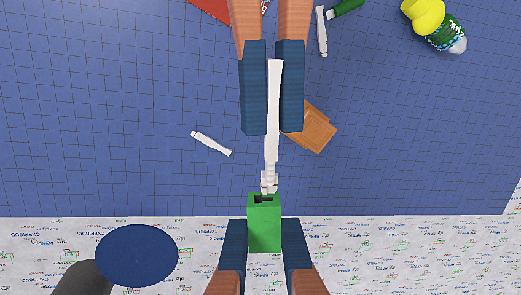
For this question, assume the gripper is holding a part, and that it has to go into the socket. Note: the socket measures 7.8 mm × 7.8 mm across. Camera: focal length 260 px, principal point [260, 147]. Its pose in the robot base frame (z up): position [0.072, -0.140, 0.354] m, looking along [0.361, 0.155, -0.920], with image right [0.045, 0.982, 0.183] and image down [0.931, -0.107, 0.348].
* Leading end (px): [268, 192]
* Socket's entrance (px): [263, 198]
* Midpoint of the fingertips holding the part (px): [271, 131]
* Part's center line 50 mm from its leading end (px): [273, 81]
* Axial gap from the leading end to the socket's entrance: 3 mm
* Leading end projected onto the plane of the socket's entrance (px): [268, 197]
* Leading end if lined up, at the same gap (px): [263, 193]

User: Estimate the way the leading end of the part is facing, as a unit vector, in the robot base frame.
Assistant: [1.00, -0.07, -0.01]

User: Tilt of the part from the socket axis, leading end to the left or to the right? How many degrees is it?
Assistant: Left, 3°

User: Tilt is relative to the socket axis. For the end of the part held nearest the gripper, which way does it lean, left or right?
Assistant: right

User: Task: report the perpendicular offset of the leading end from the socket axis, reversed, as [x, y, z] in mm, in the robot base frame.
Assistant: [-0.1, -2.7, 0.8]

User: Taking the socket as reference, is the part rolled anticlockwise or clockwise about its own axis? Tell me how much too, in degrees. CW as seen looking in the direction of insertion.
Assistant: Unclear from this view: probably between 22° clockwise and 8° anticlockwise. I'd look again from closer, or from another side.

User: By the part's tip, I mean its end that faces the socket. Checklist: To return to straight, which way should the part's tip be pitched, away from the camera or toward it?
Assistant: The tip should be pitched 4° toward the camera.

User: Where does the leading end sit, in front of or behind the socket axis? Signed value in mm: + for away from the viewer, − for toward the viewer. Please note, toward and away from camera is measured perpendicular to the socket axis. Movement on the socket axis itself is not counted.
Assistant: 1

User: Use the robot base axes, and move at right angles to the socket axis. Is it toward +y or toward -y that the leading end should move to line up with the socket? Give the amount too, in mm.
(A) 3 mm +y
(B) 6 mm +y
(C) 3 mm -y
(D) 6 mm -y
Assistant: C
